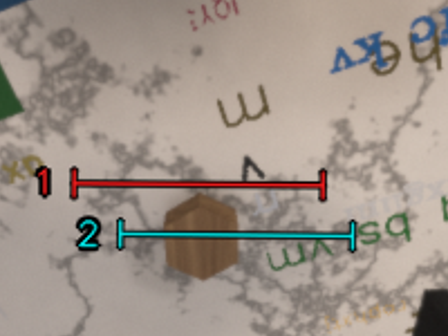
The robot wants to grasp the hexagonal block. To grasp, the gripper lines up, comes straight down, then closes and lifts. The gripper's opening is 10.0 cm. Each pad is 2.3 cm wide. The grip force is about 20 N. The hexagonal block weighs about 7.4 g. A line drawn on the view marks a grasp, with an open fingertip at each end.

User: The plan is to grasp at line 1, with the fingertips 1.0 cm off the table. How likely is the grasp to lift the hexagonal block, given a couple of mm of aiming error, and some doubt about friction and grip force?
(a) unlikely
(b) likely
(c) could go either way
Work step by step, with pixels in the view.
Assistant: Open fingertips: [74, 183] and [323, 185]
Way in: clear.
The fingers overlap it by 0.5 cm from their tips.
They meet a corner or a slope.
That's too steep for friction to hold.
Answer: a
